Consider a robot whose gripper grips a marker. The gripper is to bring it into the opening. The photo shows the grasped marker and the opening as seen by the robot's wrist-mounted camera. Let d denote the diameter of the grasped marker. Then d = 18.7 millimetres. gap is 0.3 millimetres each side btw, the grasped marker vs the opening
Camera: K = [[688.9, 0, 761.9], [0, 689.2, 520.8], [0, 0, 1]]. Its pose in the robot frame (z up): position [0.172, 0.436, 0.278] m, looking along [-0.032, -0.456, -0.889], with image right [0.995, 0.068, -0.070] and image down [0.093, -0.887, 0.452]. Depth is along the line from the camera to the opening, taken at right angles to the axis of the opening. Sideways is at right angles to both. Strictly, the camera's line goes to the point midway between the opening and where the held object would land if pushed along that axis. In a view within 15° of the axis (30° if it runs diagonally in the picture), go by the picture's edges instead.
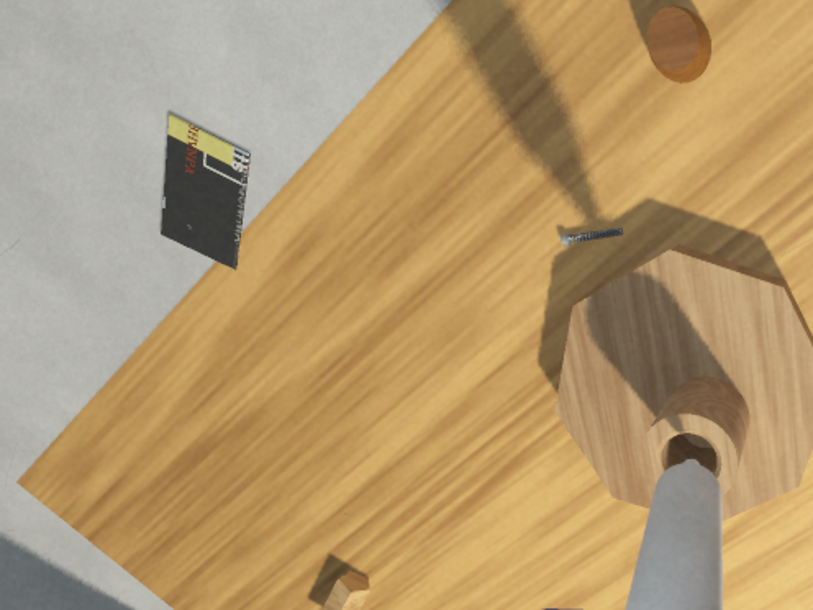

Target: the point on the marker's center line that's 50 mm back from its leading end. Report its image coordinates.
[685, 517]
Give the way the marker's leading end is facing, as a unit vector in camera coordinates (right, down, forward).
[-0.06, -0.38, 0.92]
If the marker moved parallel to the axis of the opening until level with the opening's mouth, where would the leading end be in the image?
[695, 451]
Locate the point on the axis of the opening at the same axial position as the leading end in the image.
[684, 470]
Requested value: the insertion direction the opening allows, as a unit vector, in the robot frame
[0.00, 0.00, -1.00]
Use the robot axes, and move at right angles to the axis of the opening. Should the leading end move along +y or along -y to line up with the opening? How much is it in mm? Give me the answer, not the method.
-y, 3.9 mm
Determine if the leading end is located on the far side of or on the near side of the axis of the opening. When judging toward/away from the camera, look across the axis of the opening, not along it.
near side
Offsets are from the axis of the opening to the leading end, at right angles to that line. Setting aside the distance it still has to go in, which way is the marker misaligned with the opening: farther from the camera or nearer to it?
Nearer
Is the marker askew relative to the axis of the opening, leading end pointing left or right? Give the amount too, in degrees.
left, 5°
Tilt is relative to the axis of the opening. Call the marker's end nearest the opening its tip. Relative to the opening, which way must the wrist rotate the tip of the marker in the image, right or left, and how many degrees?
Right, 5 degrees
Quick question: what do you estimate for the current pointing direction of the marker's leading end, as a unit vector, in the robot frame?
[-0.12, -0.09, -0.99]
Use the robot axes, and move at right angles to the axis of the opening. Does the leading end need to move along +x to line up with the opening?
no
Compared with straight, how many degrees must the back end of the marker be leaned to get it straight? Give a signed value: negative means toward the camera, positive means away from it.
+7°
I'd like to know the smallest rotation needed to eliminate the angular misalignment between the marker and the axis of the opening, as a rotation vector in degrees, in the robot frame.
[5, -7, 0]
